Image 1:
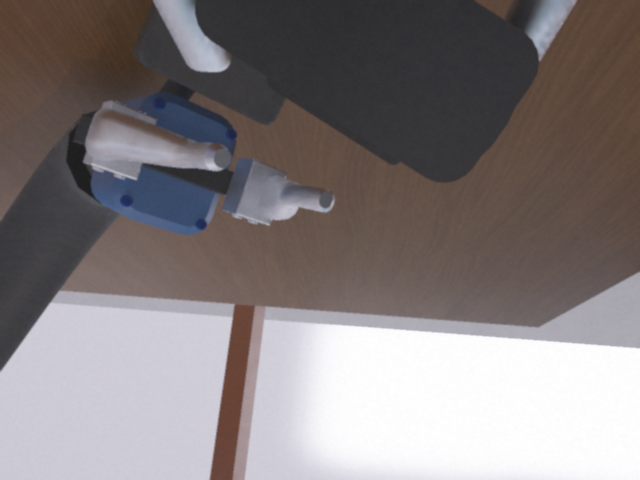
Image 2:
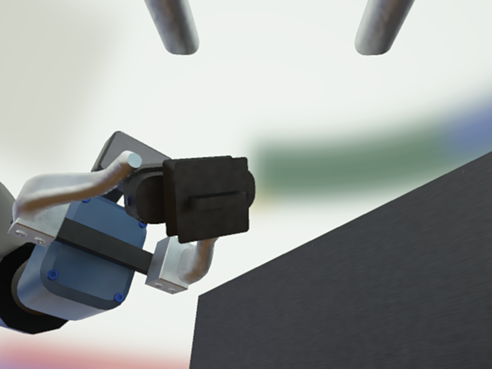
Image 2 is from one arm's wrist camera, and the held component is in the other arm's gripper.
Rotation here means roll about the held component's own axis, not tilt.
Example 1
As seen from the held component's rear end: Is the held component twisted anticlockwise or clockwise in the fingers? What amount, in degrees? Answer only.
Clockwise, 31.2°
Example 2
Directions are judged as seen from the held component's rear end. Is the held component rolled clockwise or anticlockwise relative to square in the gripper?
Clockwise
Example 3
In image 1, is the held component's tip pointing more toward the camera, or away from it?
Away
